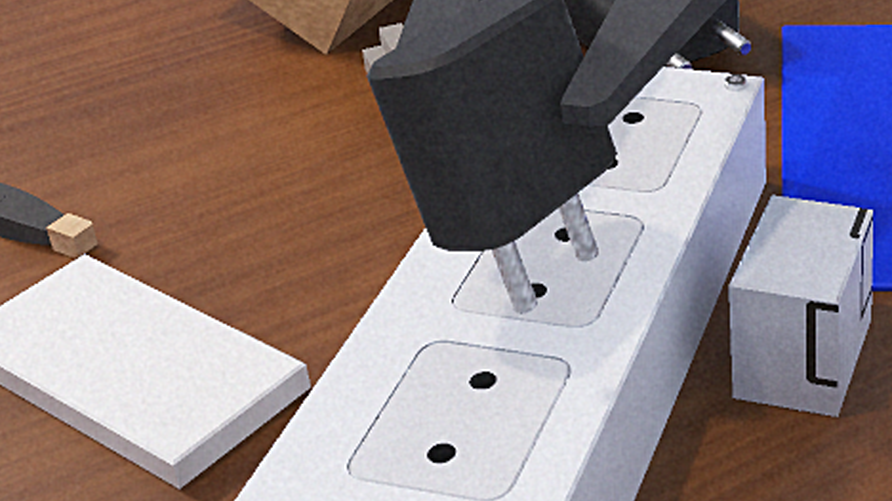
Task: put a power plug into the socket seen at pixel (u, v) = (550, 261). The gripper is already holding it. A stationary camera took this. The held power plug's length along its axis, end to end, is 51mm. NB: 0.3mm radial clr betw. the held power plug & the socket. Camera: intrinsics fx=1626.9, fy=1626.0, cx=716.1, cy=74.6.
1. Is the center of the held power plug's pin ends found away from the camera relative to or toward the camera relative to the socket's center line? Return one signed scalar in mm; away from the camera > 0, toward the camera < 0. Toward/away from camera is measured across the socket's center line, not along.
-23
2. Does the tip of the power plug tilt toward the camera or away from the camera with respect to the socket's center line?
toward
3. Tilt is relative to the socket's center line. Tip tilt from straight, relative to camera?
15° toward the camera.
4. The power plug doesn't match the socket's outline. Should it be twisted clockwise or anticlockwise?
anticlockwise
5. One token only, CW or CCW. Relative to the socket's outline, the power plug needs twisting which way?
CCW
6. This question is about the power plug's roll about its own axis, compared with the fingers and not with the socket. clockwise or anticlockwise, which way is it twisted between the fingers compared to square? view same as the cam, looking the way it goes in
clockwise
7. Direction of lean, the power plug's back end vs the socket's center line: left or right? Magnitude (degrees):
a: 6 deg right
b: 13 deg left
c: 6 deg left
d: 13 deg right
b
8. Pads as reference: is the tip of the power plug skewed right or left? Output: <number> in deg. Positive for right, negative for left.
+18
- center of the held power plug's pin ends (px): [558, 282]
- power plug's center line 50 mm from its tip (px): [466, 31]
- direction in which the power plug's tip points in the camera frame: [0.29, 0.91, 0.28]
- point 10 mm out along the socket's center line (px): [546, 220]
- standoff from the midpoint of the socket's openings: 12 mm
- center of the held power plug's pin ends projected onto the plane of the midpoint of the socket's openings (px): [564, 335]
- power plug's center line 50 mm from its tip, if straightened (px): [534, 45]
